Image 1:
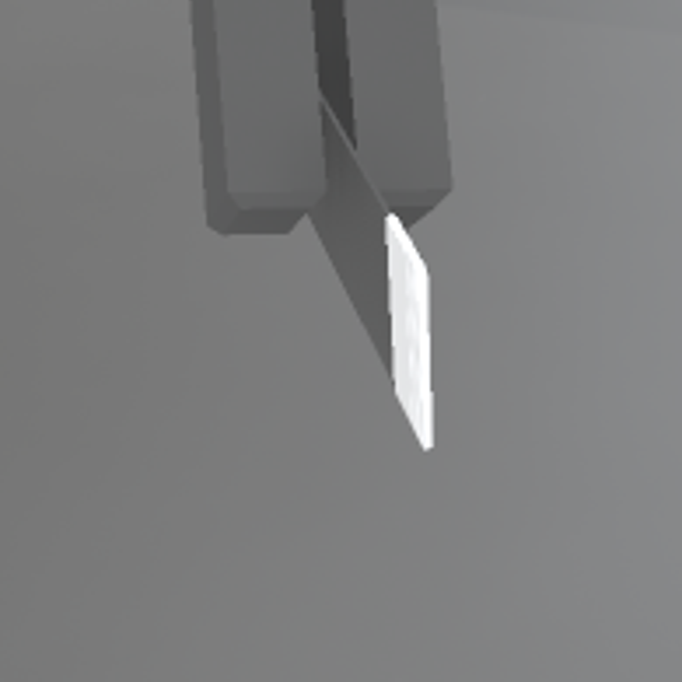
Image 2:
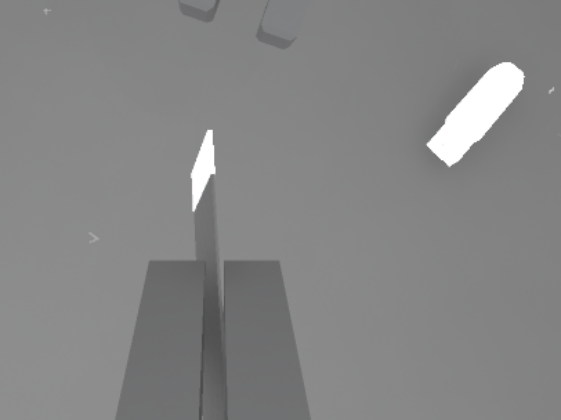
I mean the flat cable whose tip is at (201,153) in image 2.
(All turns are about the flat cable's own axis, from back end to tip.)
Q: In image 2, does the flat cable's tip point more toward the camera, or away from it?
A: away
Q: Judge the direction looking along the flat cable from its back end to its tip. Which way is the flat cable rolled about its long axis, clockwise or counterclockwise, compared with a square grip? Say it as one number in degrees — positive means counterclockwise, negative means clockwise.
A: -10
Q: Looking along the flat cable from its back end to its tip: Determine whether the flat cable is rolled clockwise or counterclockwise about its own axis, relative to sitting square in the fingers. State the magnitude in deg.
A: clockwise, 10 degrees
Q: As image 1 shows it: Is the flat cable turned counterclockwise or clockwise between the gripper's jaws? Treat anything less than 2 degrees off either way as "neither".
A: counterclockwise
